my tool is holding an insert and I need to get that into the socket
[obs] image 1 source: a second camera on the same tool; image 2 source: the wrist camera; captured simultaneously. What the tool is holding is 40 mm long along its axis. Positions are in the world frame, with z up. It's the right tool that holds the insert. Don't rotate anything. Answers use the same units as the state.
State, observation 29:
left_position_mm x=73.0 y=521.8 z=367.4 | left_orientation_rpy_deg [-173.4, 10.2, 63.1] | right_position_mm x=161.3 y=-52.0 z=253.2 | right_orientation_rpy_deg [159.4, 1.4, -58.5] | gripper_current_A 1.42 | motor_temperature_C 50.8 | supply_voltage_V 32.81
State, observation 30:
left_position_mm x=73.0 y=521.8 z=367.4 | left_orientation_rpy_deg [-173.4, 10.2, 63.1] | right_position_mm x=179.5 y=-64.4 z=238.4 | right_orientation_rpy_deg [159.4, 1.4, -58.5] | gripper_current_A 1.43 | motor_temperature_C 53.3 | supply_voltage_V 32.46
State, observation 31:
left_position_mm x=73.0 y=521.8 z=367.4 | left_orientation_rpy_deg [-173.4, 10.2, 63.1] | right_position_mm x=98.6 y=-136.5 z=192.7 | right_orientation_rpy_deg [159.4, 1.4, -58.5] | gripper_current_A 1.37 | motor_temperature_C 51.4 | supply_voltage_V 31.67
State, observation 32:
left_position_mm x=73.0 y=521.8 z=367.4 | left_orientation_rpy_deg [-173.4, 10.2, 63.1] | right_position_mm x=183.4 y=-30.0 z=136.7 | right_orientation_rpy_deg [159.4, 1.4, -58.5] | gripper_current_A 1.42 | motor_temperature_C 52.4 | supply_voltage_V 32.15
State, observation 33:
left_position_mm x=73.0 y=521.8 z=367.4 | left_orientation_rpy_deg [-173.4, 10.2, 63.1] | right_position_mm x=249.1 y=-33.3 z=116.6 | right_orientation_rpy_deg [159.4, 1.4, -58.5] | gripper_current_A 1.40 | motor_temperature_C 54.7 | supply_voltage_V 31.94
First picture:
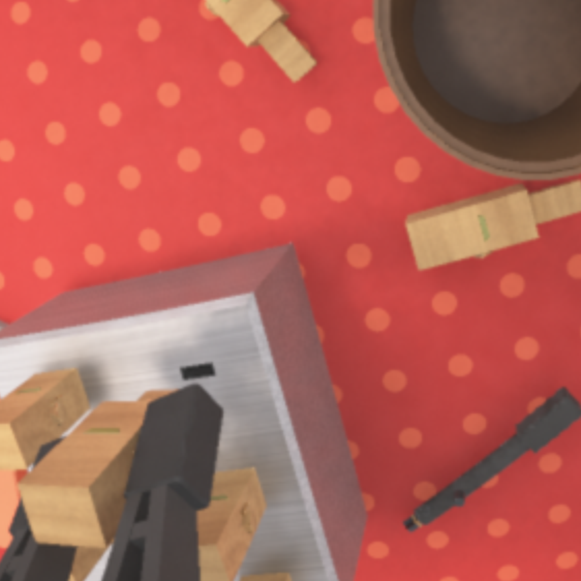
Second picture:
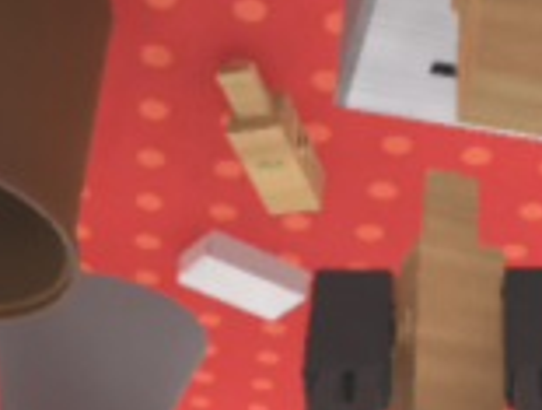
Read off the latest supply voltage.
31.94 V

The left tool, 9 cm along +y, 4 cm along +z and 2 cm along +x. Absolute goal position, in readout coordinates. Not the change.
x=93.0 y=611.8 z=407.4

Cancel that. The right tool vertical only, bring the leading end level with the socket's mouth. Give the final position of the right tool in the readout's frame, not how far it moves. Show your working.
Now at x=249.1 y=-33.3 z=116.6
Move by x=0.0 y=0.0 z=-16.5
x: 249.1 + 0.0 = 249.1
y: -33.3 + 0.0 = -33.3
z: 116.6 - 16.5 = 100.1
Final answer: x=249.1 y=-33.3 z=100.1
